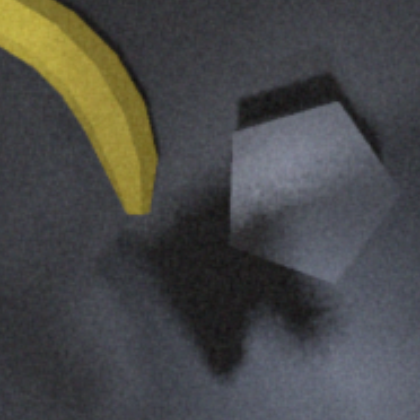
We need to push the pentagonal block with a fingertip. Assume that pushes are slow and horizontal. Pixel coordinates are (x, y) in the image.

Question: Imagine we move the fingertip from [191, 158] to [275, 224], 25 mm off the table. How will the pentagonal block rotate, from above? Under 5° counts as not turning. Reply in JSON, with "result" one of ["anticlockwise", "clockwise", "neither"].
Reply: {"result": "anticlockwise"}
